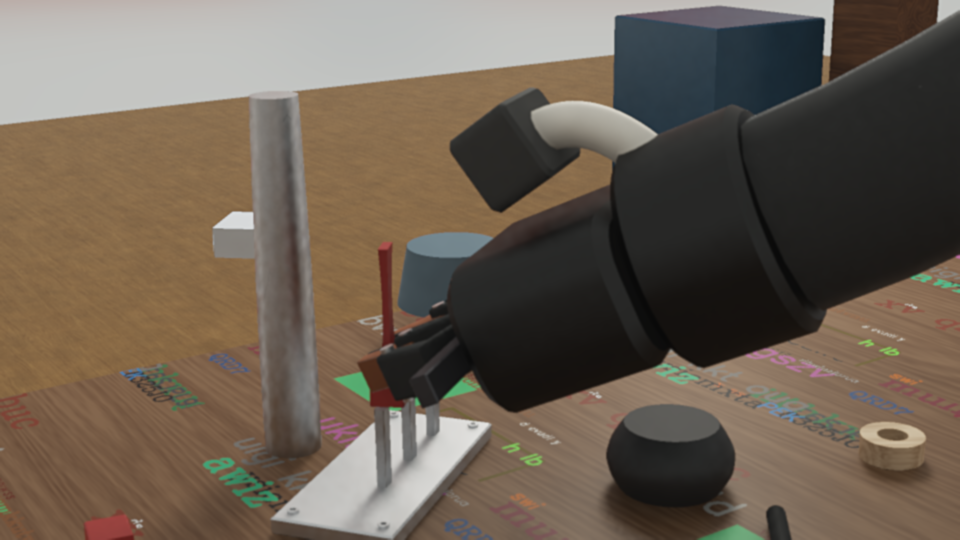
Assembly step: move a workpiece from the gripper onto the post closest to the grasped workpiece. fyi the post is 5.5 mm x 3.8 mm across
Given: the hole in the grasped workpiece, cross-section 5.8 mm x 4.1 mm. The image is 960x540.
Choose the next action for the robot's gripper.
Roll the workpiece 12° clockwise, as seen from its tail end. Shift the workpiece 3 mm left and 1 mm away from the camera. Then slide it straight on.

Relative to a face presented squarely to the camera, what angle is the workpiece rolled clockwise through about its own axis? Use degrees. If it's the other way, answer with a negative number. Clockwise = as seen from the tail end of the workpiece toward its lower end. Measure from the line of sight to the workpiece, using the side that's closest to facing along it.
12

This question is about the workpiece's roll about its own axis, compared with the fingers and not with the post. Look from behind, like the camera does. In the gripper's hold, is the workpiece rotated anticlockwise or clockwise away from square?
It's rotated anticlockwise by 12 degrees.

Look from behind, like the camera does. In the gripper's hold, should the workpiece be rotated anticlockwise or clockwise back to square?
It should be rotated clockwise by 12 degrees.
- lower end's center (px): (390, 400)
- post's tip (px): (381, 407)
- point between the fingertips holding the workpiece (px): (384, 360)
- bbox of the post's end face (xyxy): [373, 404, 390, 411]
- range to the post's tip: 46.8 cm
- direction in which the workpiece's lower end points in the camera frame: [0.01, 0.96, 0.29]
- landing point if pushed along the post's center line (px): (390, 408)
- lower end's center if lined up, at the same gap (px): (381, 399)
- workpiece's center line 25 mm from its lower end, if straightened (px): (388, 330)
